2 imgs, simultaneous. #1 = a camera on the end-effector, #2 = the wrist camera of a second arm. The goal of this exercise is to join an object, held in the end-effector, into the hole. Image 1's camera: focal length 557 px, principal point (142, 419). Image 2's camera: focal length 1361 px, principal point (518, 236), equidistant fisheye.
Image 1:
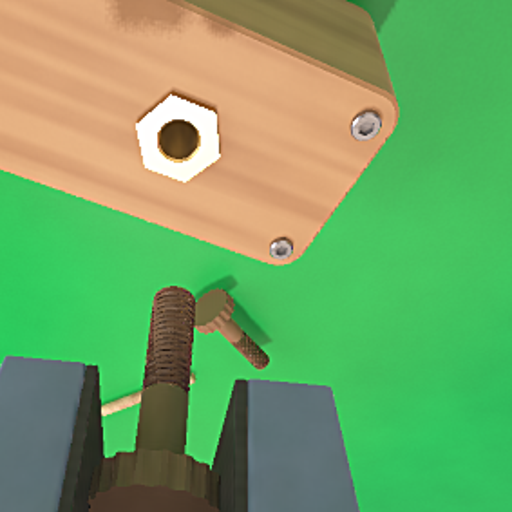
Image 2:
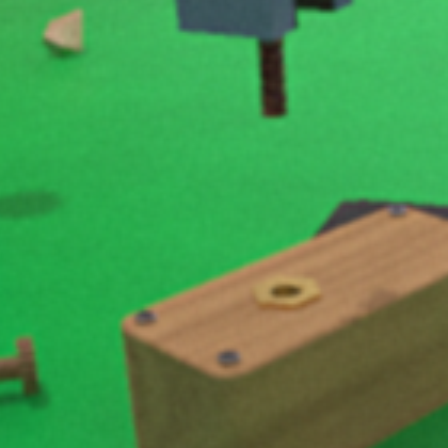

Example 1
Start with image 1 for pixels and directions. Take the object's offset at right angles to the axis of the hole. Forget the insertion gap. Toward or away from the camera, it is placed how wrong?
Too much toward the camera

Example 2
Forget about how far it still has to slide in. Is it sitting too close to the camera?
Yes

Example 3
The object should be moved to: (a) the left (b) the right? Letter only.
a

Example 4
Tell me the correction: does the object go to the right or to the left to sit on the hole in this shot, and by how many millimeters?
To the left, 2 millimeters
